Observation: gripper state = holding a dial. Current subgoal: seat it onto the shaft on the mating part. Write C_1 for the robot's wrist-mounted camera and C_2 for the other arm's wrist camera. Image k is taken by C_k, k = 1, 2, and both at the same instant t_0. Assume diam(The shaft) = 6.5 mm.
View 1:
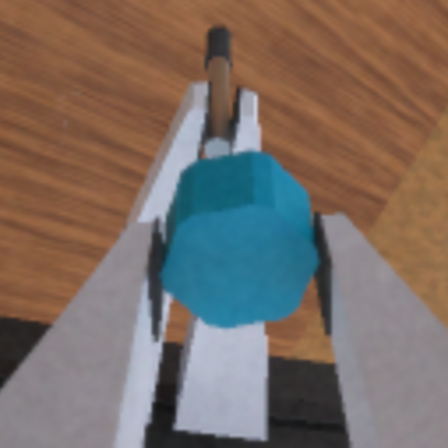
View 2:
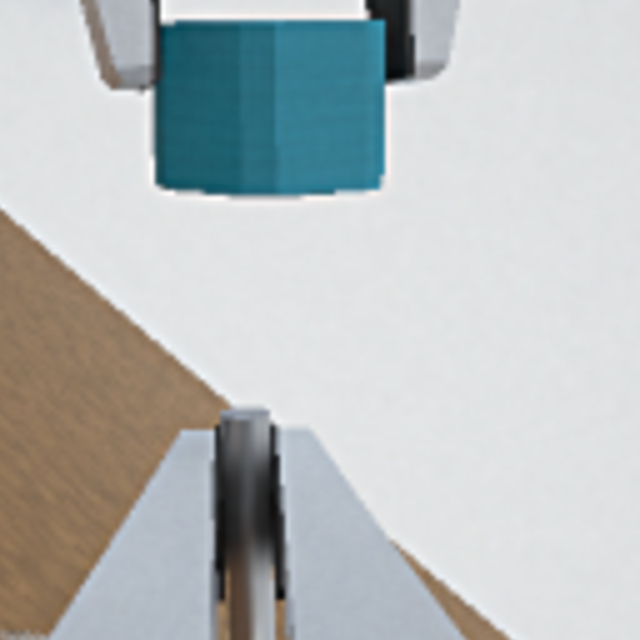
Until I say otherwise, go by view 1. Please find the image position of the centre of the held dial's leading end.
[237, 211]
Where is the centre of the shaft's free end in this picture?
[217, 150]
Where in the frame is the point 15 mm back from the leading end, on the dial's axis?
[238, 252]
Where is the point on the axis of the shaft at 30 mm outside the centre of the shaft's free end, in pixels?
[216, 209]
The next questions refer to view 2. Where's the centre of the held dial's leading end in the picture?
[272, 180]
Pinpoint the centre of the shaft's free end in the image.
[245, 412]
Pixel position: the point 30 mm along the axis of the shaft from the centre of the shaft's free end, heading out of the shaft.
[238, 186]
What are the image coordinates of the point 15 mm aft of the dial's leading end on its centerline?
[271, 64]
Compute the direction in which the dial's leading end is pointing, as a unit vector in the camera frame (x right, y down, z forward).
[0.01, 0.95, 0.30]
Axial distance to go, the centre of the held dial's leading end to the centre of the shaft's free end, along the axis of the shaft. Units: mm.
30.7 mm
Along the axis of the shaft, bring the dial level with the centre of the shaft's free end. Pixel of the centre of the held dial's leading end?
[277, 410]
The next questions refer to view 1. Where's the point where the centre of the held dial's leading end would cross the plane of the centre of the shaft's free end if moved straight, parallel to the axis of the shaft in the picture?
[235, 150]
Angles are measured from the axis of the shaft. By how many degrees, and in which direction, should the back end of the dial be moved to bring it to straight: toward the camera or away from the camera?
4°, toward the camera
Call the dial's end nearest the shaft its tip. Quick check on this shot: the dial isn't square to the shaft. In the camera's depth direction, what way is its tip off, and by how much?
Toward the camera, 4°
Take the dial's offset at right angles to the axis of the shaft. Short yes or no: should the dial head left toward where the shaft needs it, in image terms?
Yes
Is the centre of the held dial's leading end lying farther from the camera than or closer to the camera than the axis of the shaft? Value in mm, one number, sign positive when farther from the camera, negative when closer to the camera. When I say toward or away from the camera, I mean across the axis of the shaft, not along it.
0.2
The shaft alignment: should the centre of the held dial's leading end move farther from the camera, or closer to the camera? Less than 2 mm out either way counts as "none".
none
